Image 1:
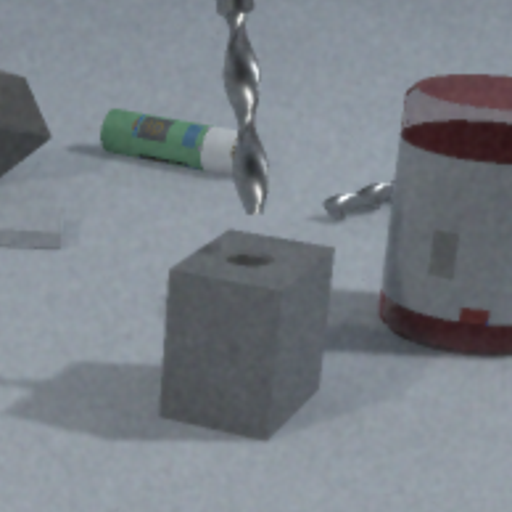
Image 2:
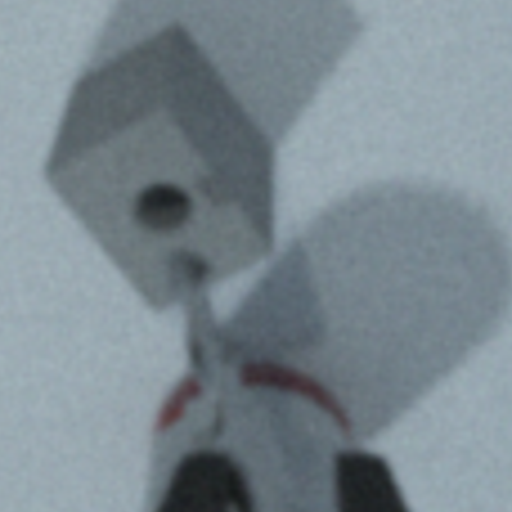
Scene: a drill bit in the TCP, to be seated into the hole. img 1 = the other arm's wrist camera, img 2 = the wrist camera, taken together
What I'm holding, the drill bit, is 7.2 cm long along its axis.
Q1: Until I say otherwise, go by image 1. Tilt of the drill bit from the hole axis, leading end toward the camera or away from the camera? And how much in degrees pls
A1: toward, 12°
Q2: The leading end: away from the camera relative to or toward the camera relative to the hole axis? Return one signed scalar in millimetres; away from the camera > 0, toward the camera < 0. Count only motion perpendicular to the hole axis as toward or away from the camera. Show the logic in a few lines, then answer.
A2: Image 1: leading end at (254, 213), hole at (247, 257)
Image 2: leading end at (184, 259), hole at (163, 210)
Let g be the gap along the axis, d the offset away from image 1's camera, and s the offset to the right in image 1
s ≈ 0.6 mm
In image 1 it looks 9.1 mm out along the axis: 0.95 g + 0.3 d = 9.1
In image 2 it looks 4.4 mm across the axis (right is positive): 0.88 d - 0.48 s = 4.4
Solving: g = 7.9 mm, d = 5.3 mm
Answer: +5.3
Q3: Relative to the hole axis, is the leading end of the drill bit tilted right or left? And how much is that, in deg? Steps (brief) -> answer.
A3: Leading end at (254, 213)
30 mm back along its center line: (240, 63)
If it were straight, that would be at (267, 65)
The difference has a component of 27.5 px left
At about 5.03 px/mm, that's 27.5 / 5.03 = 5.5 mm
Its tail end leans asin(5.5 / 30) = 11° that way, so its leading end points right
Answer: right, 11°
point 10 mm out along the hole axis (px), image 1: (251, 210)
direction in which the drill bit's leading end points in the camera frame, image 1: [0.12, 0.97, 0.20]
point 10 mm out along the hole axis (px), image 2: (157, 247)
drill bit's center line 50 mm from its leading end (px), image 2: (264, 498)
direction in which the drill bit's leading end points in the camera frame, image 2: [-0.27, -0.35, 0.90]
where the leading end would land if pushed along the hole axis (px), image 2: (187, 229)
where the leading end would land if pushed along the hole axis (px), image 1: (251, 250)
